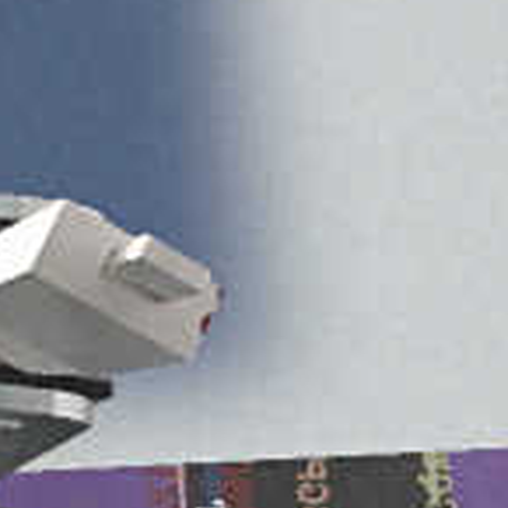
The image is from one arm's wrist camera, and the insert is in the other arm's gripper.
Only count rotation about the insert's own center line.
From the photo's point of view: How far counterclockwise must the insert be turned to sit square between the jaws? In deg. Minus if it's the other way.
21

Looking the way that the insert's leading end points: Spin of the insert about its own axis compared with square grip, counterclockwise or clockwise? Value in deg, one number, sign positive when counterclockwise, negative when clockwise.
21
